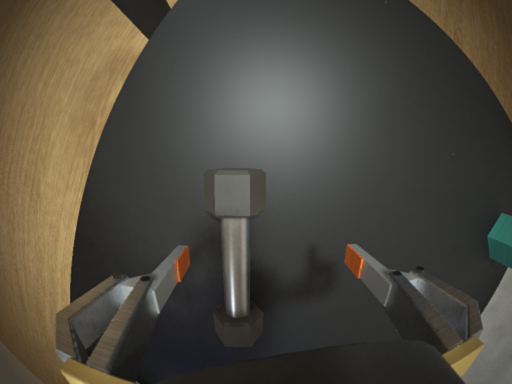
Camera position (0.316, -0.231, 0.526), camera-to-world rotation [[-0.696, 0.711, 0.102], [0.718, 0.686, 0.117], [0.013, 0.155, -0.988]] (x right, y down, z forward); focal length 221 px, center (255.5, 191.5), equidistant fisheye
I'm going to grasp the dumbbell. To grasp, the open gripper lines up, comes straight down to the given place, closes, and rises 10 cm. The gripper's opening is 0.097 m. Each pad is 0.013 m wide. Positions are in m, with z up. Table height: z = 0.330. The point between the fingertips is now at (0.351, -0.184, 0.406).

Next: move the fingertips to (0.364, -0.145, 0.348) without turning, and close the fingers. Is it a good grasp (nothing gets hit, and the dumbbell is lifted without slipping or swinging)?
No.

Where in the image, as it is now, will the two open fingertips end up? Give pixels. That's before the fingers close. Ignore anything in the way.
(230, 264) and (335, 261)

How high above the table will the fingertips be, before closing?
0.018 m

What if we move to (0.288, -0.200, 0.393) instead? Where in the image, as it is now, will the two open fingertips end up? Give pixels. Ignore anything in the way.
(242, 159) and (385, 164)

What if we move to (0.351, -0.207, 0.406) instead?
(160, 228) and (322, 230)

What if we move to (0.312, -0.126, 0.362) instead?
(290, 246) and (391, 239)

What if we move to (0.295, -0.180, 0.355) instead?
(256, 182) and (369, 184)

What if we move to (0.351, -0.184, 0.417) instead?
(184, 263) and (352, 261)

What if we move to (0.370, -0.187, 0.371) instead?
(183, 247) and (308, 248)

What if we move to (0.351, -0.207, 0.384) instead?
(173, 219) and (313, 220)

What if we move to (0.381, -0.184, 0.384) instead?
(173, 267) and (303, 269)
